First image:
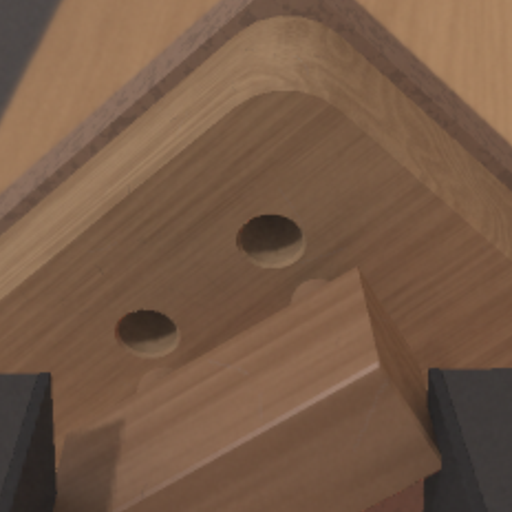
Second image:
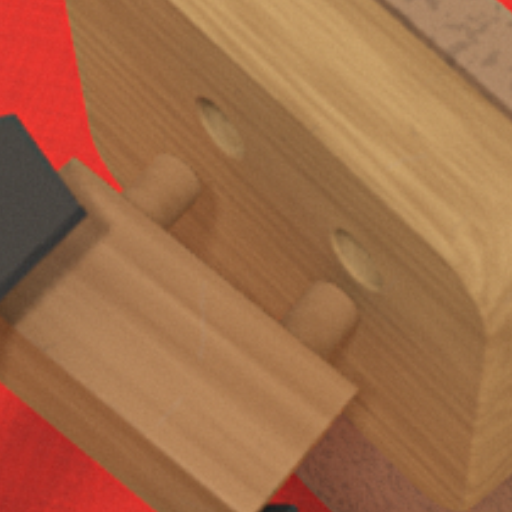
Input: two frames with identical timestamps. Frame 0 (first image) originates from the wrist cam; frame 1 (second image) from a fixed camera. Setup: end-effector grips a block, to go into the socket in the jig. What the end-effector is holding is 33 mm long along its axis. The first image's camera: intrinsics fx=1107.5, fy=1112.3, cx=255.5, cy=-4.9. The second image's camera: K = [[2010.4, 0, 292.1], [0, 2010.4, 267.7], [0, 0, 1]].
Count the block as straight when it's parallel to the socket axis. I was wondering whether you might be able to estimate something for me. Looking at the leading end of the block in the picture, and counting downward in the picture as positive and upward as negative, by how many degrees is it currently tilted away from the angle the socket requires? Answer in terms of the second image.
-8°
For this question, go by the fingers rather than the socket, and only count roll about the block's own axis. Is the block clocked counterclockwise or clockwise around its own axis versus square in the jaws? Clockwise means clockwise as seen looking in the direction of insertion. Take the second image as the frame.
Counterclockwise
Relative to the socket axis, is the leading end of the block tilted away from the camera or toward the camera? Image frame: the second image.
Away
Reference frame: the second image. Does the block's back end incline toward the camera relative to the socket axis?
Yes
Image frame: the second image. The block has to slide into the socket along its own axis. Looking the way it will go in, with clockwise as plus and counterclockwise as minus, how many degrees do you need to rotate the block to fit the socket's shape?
-13°
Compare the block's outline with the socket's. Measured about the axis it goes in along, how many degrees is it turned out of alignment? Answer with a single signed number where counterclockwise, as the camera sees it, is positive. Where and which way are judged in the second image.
-13 degrees
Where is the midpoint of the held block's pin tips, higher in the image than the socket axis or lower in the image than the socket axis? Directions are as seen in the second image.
Lower
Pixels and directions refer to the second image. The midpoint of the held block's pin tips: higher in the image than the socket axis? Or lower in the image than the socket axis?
Lower
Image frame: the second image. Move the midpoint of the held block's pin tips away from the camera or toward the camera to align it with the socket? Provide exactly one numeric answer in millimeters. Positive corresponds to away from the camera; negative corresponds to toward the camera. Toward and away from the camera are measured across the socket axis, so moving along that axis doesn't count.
-7.7
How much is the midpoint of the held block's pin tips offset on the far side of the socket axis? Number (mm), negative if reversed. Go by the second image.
+7.7
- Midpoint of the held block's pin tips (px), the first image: [240, 345]
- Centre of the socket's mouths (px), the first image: [207, 289]
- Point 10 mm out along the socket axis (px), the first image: [201, 344]
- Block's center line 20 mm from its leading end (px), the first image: [240, 435]
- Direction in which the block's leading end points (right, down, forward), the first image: [-0.02, -0.22, 0.97]
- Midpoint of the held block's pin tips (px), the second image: [258, 237]
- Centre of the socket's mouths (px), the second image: [286, 193]
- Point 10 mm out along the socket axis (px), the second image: [222, 241]
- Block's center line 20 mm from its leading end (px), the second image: [158, 344]
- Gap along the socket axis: 3.7 mm
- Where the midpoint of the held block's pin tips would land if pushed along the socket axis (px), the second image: [281, 219]
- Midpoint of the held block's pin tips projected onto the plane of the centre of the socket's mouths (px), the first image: [241, 325]
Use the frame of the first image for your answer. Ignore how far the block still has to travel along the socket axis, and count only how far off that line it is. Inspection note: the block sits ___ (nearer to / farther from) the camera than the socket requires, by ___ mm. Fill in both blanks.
Farther from, 6.1 mm
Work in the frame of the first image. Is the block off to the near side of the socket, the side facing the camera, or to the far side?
far
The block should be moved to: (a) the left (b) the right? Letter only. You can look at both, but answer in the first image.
a
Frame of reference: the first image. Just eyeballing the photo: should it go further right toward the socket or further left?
It should go further left.
